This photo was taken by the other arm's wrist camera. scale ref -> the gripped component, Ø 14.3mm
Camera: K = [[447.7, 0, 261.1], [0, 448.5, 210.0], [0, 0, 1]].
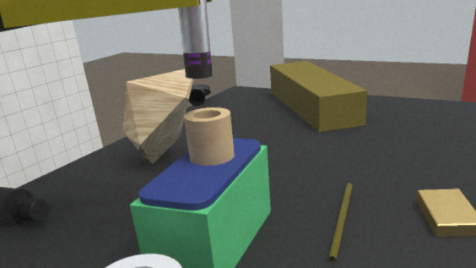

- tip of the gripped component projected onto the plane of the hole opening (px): (204, 116)

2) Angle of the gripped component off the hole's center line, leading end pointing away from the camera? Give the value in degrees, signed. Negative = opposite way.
-3

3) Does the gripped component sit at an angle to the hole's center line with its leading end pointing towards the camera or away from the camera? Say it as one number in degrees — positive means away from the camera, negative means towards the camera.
-3

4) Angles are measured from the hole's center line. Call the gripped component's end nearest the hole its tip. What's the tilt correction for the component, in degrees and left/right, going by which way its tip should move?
2° right

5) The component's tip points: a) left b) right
a
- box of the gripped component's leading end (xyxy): [185, 74, 212, 79]

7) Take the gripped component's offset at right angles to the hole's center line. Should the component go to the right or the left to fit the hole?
It should go to the right.

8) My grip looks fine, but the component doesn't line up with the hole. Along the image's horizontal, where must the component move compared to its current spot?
To the right of it.
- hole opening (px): (207, 114)
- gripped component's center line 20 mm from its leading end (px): (195, 36)
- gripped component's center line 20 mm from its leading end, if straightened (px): (194, 36)
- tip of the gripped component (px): (199, 76)
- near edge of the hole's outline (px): (207, 118)

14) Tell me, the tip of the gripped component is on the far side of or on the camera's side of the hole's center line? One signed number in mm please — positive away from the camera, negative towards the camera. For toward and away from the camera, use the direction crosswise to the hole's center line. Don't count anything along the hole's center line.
-4.1

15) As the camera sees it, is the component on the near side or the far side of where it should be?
the near side
